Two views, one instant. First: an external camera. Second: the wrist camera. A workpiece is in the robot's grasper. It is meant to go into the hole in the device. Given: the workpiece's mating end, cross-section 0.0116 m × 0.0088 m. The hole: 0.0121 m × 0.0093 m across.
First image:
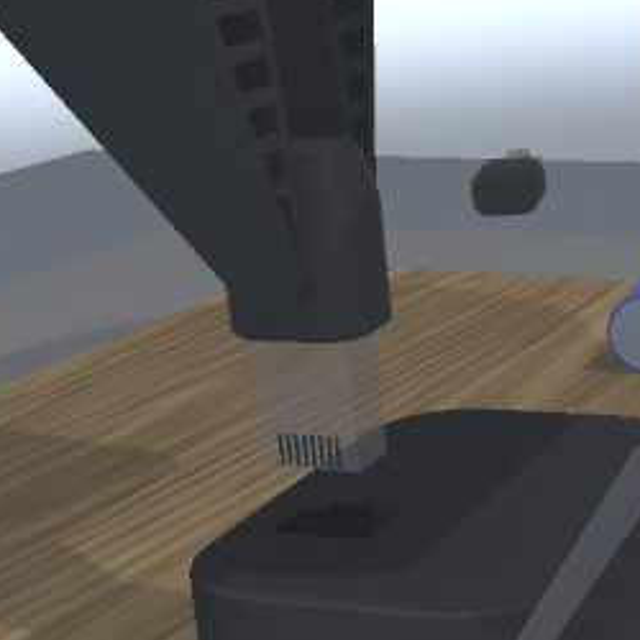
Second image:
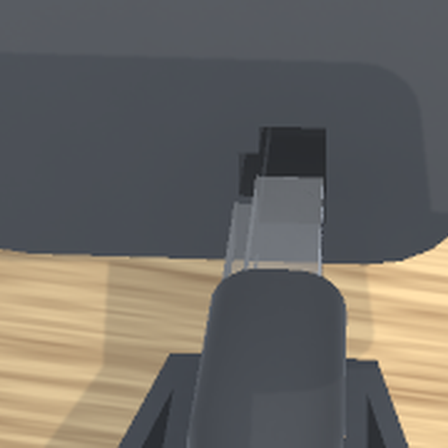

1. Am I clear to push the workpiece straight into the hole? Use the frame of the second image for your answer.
Yes. It's lined up and straight, so slide it straight in.
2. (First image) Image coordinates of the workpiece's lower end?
(326,460)
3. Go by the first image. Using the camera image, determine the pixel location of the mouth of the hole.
(334,523)
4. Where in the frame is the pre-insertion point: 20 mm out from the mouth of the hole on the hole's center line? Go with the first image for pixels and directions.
(314,348)
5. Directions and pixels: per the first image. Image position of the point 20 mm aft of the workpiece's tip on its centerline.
(307,282)
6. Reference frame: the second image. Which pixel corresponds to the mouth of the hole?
(292,175)
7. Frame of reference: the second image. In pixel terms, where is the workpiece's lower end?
(289,224)
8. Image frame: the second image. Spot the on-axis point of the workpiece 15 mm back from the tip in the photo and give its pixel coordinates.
(278,342)
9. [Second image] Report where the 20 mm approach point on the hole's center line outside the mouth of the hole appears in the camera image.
(278,322)
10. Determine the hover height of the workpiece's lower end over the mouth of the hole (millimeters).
7
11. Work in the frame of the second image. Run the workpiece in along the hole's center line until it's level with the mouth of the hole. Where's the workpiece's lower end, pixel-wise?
(294,175)
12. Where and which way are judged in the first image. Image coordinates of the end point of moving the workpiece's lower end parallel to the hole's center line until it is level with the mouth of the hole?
(333,524)
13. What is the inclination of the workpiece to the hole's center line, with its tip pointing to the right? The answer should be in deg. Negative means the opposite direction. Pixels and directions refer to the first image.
0
